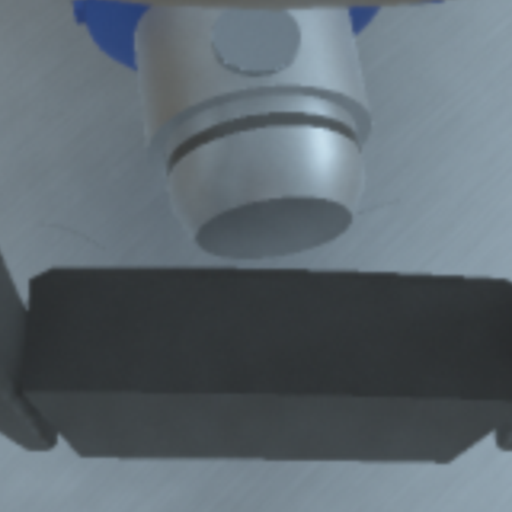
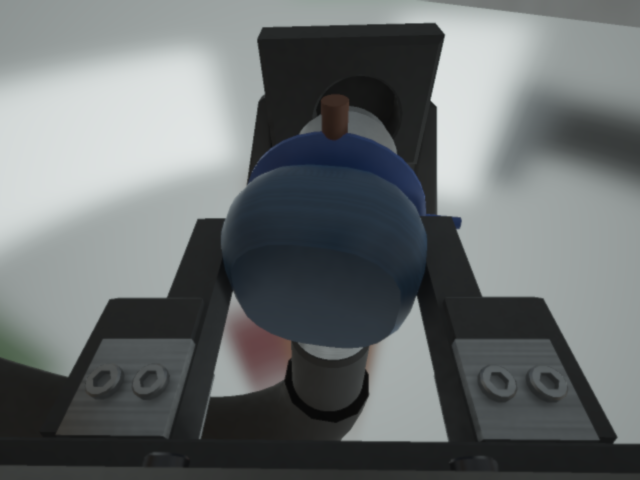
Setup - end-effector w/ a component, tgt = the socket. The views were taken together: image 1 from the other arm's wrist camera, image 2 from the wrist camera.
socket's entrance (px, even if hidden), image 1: x=299, y=314
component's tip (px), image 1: x=274, y=229
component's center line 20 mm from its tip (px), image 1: x=256, y=118
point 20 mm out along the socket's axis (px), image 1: x=300, y=194
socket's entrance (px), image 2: x=356, y=121
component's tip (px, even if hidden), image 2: x=348, y=138
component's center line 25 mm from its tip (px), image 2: x=340, y=176
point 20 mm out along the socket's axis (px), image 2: x=360, y=147
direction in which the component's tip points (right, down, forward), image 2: [0.17, -0.72, 0.68]
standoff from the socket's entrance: 13.8 mm
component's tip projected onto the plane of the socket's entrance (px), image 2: x=347, y=121
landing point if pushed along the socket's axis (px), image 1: x=273, y=313

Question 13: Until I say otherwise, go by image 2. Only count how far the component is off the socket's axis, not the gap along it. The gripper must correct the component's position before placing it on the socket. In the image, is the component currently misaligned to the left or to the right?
To the left

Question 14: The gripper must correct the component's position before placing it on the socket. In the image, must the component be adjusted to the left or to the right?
To the right

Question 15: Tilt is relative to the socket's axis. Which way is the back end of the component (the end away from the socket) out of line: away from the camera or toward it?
Toward it

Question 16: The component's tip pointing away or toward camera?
away

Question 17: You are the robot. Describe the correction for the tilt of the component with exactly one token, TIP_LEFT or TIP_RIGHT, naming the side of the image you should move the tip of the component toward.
TIP_LEFT
